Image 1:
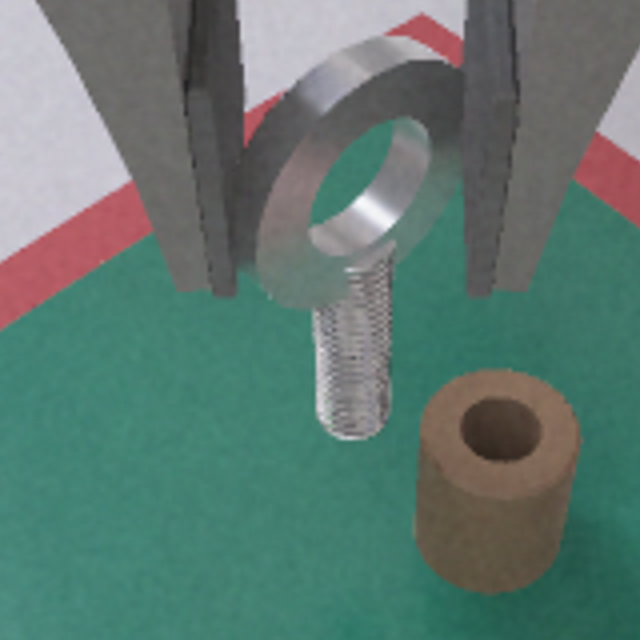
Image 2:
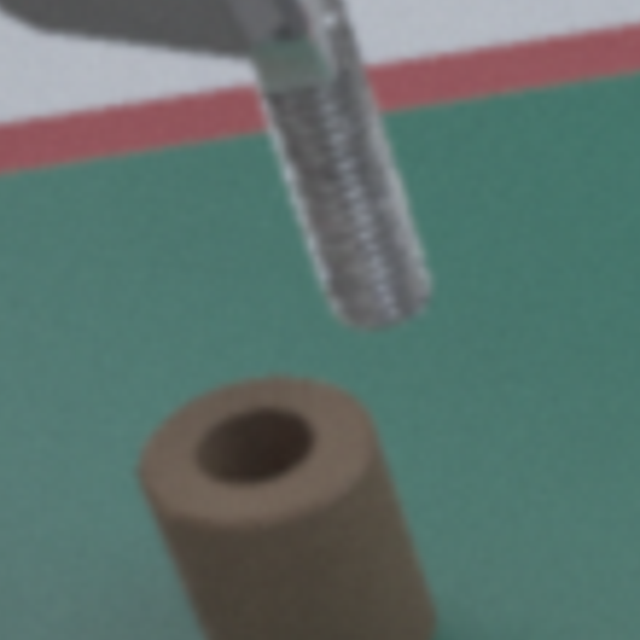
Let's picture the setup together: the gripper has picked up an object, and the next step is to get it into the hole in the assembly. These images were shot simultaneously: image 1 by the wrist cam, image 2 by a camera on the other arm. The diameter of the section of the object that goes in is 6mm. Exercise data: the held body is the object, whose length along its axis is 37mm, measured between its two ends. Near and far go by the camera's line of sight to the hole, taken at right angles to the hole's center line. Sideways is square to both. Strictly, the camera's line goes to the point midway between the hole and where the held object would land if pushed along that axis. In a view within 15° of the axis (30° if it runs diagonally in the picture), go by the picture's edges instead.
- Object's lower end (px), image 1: [352, 413]
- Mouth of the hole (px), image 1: [501, 429]
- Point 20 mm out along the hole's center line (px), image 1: [522, 266]
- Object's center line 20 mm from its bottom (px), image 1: [352, 244]
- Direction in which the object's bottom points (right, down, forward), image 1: [0.00, 0.46, 0.89]
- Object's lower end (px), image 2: [382, 301]
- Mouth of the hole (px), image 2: [255, 446]
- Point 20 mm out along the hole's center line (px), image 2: [147, 159]
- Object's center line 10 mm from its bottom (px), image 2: [338, 162]
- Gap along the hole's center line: 2 mm
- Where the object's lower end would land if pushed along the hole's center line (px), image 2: [389, 326]
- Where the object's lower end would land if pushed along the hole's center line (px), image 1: [352, 427]
